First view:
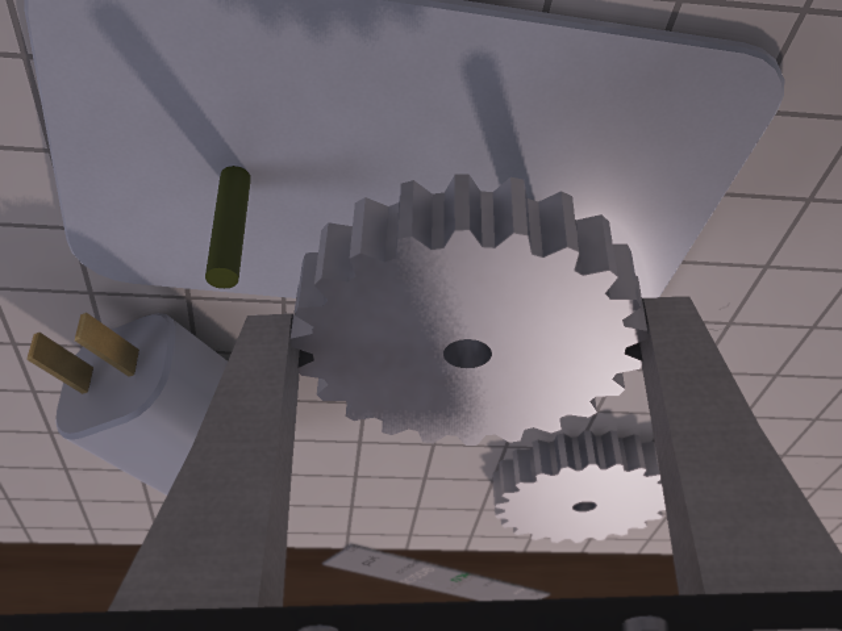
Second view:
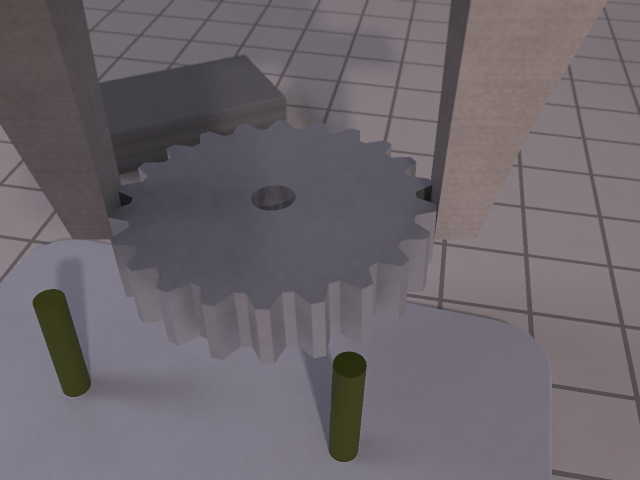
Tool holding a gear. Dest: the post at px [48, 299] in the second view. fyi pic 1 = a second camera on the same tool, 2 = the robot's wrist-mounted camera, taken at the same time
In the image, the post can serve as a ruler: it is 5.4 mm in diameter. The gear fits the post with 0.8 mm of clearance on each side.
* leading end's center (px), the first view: (466, 300)
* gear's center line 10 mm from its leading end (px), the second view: (273, 198)
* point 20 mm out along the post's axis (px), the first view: (207, 383)
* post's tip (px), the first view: (221, 278)
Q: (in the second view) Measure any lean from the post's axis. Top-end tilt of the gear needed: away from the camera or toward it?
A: The top end needs tilting 3° toward the camera.
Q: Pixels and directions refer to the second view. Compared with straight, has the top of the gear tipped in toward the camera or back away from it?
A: It has tipped 3 degrees back away from the camera.
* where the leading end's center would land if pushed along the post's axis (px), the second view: (278, 291)
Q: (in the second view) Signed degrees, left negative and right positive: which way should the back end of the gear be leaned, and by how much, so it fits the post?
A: +2°
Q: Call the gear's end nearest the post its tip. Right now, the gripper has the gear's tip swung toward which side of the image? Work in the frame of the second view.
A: Right
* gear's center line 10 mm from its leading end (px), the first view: (467, 353)
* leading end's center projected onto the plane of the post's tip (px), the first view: (463, 250)
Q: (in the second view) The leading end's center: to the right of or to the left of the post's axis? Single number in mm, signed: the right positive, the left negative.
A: 38.3
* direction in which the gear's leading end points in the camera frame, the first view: [0.02, -0.77, 0.63]
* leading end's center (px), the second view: (277, 248)
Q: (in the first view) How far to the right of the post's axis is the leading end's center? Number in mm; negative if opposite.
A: 38.1
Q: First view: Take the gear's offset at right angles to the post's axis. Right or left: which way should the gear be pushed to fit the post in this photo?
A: It should be pushed to the left.
